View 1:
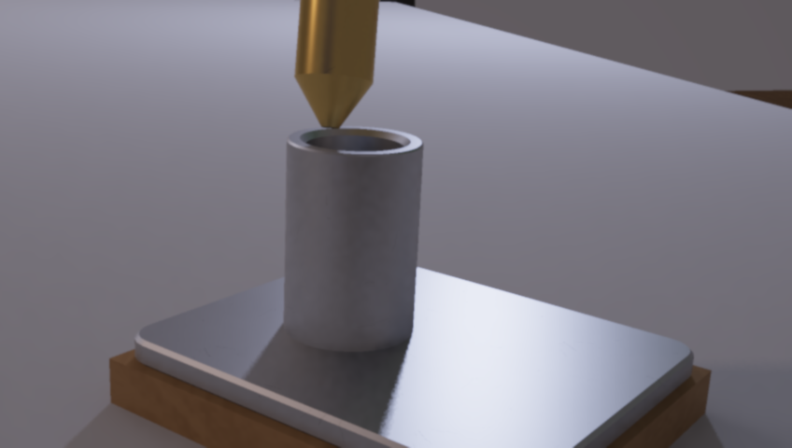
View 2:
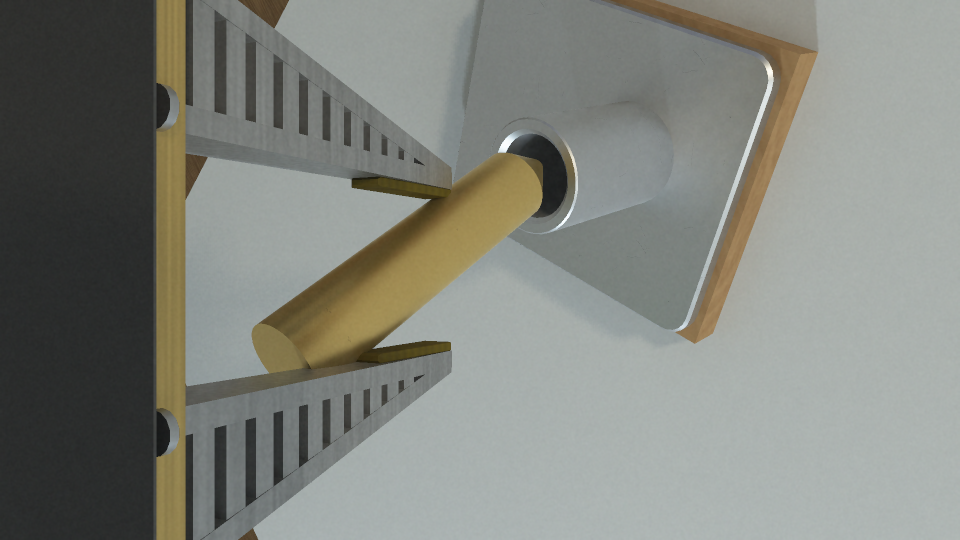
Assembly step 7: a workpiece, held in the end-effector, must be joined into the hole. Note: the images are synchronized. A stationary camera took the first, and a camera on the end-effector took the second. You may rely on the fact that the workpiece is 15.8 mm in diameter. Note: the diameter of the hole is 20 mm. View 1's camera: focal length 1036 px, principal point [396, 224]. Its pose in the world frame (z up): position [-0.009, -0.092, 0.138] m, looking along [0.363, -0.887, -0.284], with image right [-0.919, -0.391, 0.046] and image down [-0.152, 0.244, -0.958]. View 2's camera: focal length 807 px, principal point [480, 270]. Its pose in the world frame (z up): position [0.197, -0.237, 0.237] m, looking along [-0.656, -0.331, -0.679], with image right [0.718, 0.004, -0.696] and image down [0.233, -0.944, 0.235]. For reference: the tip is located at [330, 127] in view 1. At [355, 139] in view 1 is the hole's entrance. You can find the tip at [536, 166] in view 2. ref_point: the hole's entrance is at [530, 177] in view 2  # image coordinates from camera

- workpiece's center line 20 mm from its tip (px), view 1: [337, 27]
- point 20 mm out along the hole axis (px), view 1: [359, 39]
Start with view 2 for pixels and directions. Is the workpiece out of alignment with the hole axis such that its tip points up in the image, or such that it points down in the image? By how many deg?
up, 17°
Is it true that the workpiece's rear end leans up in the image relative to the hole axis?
no
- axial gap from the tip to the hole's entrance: 2.5 mm
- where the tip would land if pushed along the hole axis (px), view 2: [543, 164]
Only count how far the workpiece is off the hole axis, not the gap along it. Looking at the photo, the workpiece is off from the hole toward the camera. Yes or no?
Yes
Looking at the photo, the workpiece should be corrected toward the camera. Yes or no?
No
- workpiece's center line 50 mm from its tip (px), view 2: [389, 280]
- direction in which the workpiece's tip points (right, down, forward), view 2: [0.60, -0.51, 0.61]
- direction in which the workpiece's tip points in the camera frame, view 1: [-0.08, 1.00, -0.01]
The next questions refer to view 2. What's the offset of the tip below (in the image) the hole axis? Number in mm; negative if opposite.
-2.0
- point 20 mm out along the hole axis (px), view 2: [469, 191]
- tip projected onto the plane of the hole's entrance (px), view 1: [329, 139]
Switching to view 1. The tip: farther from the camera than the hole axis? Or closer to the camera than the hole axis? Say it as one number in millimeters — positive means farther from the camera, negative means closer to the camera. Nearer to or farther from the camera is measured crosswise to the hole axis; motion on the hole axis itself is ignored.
-1.4
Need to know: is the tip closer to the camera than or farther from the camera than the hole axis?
closer
